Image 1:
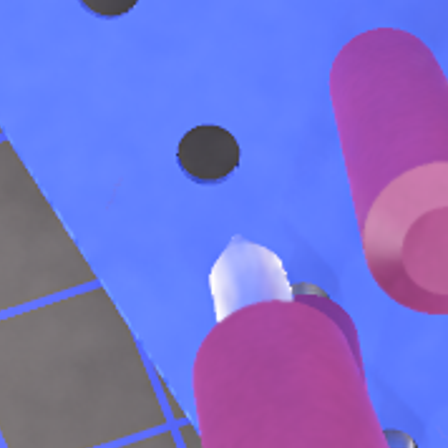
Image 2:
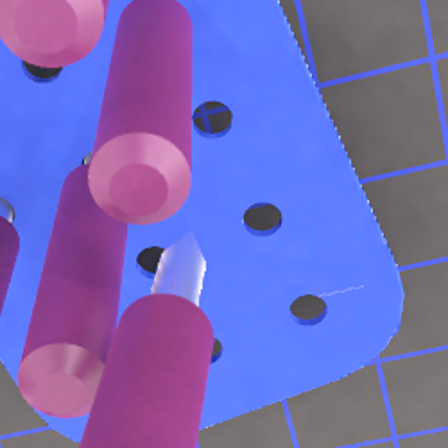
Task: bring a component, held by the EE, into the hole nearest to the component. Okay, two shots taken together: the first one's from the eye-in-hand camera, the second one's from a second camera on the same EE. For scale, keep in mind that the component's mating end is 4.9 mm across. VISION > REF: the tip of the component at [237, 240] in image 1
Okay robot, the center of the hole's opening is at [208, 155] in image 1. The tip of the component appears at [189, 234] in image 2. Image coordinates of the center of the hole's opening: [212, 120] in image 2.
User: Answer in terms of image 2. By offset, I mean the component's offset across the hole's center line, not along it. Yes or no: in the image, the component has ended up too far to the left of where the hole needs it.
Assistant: Yes
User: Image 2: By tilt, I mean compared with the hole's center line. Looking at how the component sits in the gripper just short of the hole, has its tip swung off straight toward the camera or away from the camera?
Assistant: Its tip has swung 3° away from the camera.
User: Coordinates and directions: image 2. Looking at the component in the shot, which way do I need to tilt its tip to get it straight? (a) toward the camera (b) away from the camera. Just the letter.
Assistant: a
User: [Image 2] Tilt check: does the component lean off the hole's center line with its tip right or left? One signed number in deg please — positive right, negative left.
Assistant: 6
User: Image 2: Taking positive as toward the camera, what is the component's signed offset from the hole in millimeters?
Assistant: -1 mm
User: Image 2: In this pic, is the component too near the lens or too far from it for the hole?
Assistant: Too far
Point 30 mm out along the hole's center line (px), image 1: [197, 269]
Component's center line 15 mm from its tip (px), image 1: [260, 326]
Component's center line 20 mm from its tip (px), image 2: [167, 326]
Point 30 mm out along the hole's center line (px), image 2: [215, 227]
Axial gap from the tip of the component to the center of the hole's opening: 29 mm
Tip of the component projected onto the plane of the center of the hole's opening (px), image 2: [191, 130]
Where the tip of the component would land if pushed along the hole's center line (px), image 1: [239, 136]
